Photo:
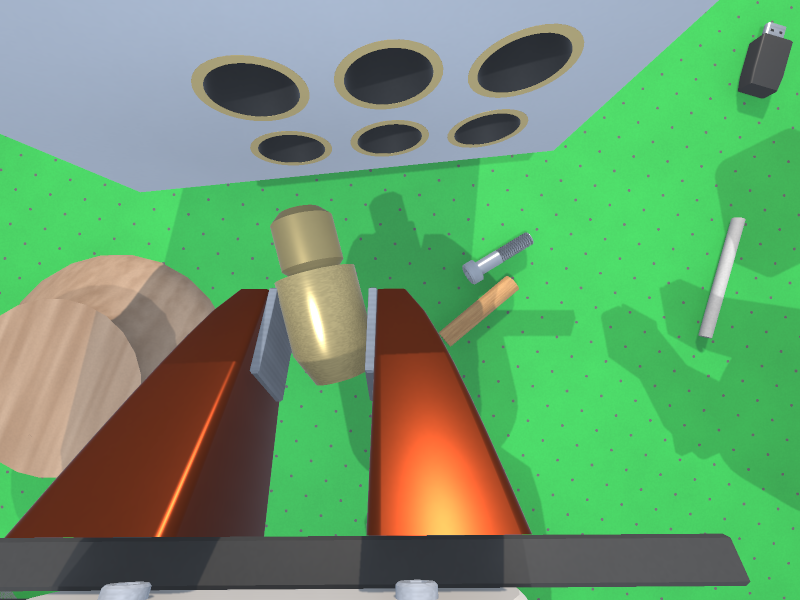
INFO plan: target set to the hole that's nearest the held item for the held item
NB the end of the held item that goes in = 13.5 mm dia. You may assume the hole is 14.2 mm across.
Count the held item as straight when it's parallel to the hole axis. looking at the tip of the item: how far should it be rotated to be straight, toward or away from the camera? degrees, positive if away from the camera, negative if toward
-2°
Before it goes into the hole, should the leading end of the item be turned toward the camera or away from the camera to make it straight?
toward
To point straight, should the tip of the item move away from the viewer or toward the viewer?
toward
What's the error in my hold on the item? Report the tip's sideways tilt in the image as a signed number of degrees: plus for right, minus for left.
-8°
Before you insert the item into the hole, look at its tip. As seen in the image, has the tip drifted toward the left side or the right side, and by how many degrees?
The left side, 8 degrees
